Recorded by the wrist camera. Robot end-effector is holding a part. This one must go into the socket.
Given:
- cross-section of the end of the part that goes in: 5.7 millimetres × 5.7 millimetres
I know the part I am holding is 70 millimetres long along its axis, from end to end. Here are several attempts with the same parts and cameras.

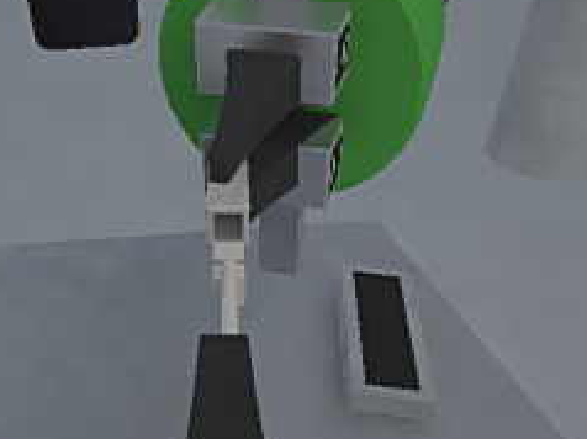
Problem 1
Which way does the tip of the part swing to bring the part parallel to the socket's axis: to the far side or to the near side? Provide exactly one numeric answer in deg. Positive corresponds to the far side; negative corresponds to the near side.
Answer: 0

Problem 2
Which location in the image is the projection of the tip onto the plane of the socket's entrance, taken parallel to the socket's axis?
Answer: (228, 226)

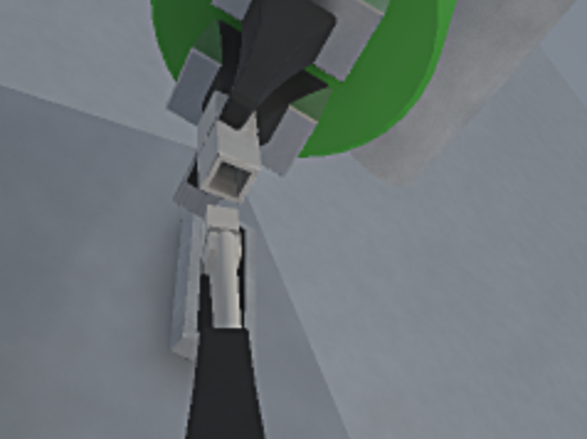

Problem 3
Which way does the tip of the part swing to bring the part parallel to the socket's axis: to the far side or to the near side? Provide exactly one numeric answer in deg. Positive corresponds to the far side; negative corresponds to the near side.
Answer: 0

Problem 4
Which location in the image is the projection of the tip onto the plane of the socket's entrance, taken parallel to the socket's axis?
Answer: (218, 211)

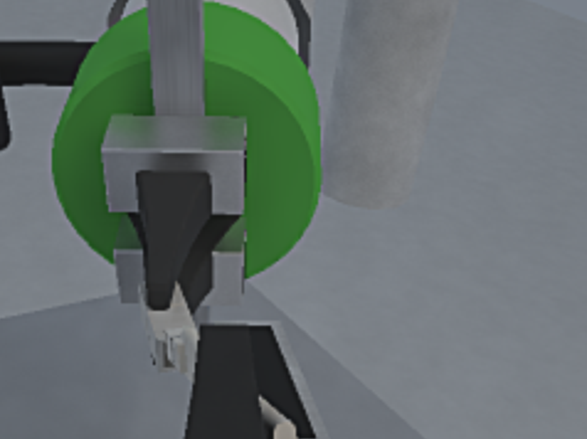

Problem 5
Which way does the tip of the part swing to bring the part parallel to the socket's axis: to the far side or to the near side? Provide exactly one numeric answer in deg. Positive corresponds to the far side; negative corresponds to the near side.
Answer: -20

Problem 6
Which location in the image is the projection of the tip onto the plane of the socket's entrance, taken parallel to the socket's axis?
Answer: (178, 337)

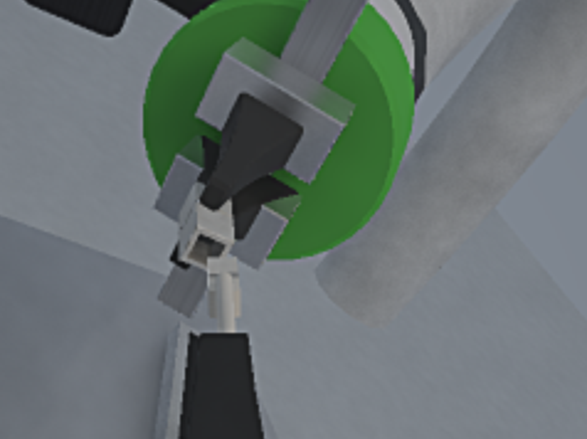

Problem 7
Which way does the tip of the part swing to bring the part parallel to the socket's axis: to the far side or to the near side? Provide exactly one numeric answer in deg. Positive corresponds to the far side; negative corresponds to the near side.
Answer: 0

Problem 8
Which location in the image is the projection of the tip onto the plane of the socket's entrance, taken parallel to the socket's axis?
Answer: (220, 245)

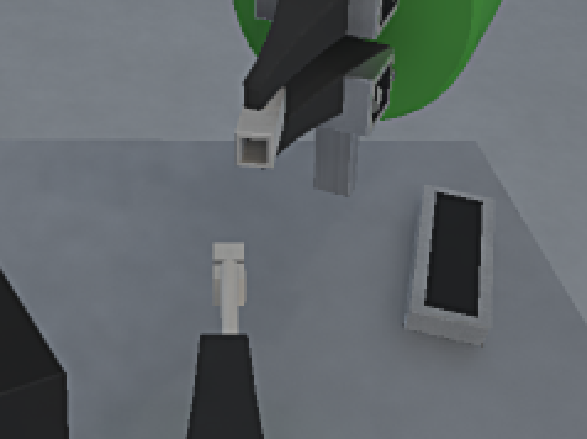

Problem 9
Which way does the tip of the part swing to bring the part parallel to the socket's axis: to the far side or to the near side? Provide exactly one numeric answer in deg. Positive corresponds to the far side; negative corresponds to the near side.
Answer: -8

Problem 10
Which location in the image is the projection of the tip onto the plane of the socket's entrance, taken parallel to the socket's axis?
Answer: (257, 147)

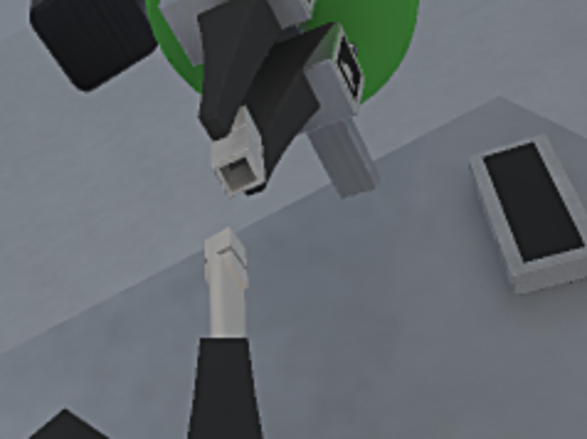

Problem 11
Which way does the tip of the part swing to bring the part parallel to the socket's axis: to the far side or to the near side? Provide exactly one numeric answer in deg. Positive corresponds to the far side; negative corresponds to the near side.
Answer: 2

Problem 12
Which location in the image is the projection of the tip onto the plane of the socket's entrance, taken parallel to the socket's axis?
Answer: (223, 185)

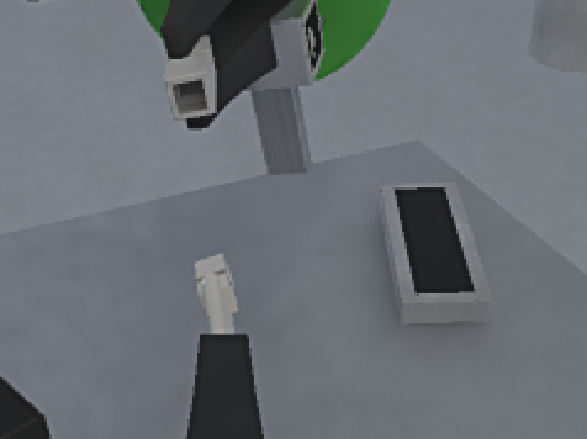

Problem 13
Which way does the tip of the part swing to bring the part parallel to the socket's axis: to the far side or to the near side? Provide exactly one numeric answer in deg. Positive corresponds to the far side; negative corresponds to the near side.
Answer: -3

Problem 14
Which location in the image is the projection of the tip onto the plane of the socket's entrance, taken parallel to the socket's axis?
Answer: (214, 211)

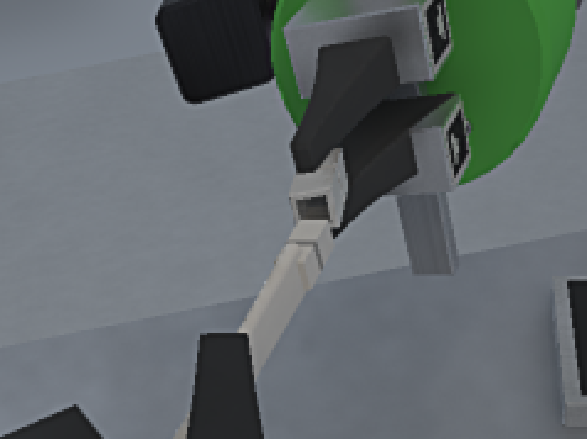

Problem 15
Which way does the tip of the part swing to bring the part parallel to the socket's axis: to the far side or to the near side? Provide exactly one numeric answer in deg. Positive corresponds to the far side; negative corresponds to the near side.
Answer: 14

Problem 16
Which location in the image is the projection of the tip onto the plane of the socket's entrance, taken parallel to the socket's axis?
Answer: (325, 200)
